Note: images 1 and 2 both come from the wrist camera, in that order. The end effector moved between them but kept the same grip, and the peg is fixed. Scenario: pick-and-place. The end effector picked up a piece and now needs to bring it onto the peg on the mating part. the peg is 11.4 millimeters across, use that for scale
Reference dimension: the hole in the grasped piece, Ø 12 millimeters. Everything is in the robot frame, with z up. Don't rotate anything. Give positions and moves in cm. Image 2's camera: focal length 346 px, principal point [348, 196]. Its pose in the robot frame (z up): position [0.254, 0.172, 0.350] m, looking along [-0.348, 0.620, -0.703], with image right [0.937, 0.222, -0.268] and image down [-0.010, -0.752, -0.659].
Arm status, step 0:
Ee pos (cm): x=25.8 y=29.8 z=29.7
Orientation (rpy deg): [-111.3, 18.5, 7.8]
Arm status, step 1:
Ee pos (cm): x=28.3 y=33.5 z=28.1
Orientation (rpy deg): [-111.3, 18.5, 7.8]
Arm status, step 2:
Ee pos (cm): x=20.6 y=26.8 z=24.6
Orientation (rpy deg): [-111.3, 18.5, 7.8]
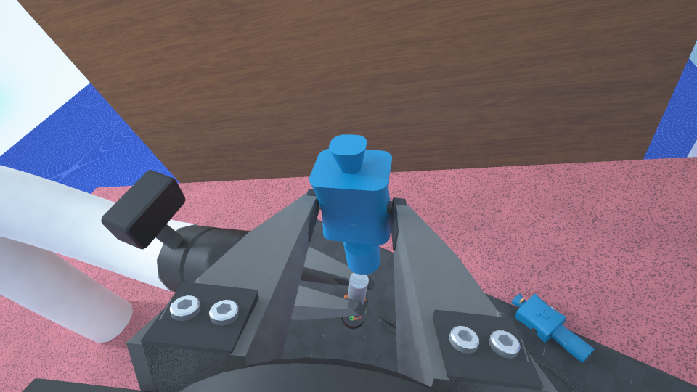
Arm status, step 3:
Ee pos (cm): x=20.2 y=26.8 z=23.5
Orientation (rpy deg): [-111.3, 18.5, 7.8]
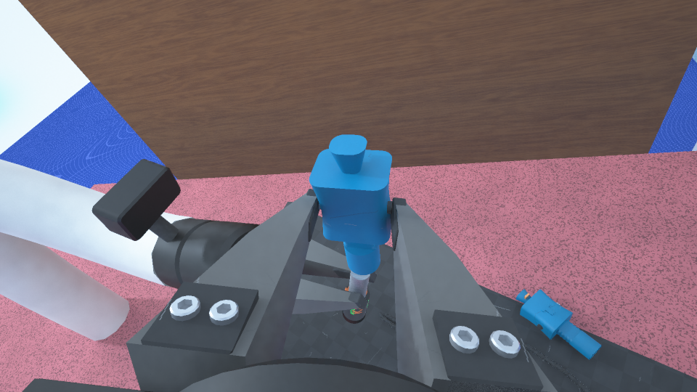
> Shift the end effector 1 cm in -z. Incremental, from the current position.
x=0.0 y=0.0 z=-1.0
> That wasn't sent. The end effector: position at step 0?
x=25.8 y=29.8 z=29.7
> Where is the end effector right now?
x=20.2 y=26.8 z=23.5
